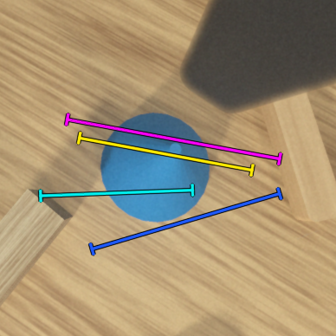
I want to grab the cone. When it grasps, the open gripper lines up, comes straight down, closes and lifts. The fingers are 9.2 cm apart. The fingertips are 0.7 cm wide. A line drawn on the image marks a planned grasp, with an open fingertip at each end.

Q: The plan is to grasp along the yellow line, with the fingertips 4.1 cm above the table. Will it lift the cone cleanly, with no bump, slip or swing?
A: Yes
